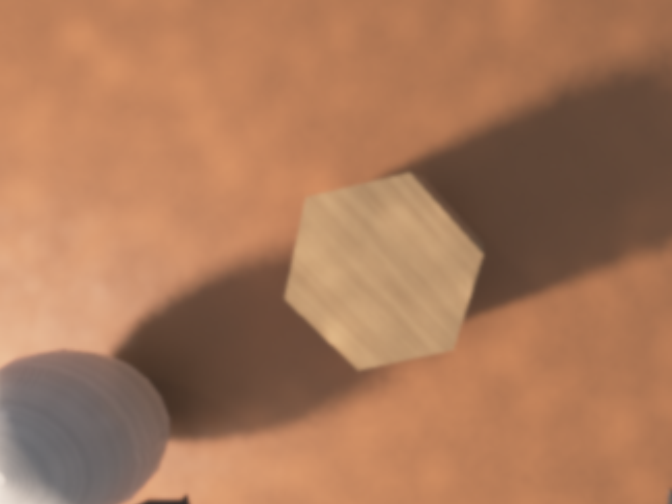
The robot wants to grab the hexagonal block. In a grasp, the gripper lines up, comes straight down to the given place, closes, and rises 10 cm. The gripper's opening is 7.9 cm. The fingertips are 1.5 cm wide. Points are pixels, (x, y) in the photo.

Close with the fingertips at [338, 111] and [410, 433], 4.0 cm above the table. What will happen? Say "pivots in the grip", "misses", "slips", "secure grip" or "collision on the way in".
misses
